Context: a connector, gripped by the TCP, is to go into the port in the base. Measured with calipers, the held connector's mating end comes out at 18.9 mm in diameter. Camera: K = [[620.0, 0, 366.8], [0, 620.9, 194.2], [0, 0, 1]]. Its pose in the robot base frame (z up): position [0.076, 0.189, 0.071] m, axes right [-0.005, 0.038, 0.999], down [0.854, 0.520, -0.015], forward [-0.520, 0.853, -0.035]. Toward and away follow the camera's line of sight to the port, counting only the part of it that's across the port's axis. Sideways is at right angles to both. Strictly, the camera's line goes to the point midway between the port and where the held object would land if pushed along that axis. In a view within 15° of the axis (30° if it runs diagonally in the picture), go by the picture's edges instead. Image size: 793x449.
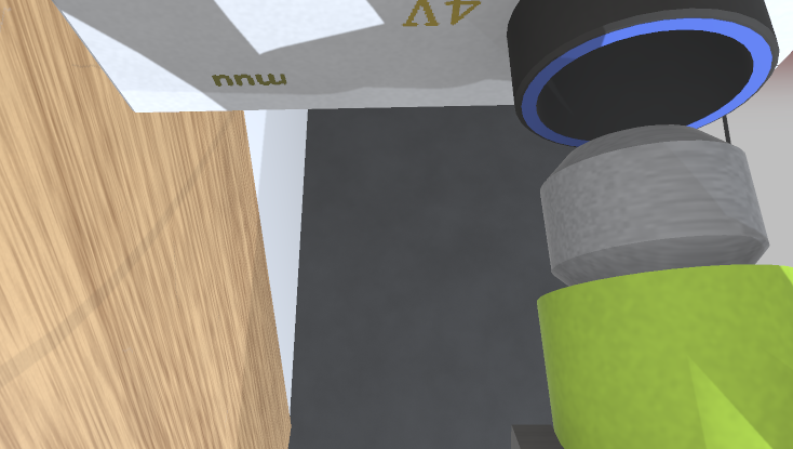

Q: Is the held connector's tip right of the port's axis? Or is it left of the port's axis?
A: Left

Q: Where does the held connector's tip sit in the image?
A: (632, 153)

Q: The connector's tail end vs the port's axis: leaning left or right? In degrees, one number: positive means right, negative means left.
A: 0

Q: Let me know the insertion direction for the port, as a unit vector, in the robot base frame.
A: [-0.99, -0.13, 0.00]

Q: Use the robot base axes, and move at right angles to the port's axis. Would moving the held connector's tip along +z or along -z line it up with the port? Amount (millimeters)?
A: 0.4 mm -z

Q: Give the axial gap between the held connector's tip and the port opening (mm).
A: 4.0

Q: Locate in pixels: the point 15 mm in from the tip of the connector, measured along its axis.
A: (662, 302)

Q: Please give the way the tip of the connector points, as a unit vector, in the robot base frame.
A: [-0.98, -0.21, -0.04]

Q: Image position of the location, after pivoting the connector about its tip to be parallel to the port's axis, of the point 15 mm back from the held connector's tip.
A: (660, 299)

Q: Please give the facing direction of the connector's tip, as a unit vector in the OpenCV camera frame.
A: [-0.05, -0.94, 0.33]

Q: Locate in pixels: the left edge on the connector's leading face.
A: (565, 166)

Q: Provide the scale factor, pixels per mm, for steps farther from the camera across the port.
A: 5.2

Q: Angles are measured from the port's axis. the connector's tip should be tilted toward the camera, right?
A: no

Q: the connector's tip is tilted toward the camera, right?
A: yes

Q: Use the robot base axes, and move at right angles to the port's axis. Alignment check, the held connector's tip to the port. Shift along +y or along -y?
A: -y

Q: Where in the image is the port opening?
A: (638, 93)

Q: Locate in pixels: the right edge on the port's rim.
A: (753, 67)

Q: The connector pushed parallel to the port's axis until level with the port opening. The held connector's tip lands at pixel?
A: (625, 119)

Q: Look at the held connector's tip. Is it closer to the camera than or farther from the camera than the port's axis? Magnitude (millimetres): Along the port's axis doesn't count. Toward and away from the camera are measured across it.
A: 4.5 mm farther

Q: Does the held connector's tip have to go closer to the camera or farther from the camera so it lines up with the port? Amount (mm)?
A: 4.5 mm closer

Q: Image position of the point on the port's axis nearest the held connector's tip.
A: (646, 129)

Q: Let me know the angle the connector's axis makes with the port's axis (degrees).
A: 5
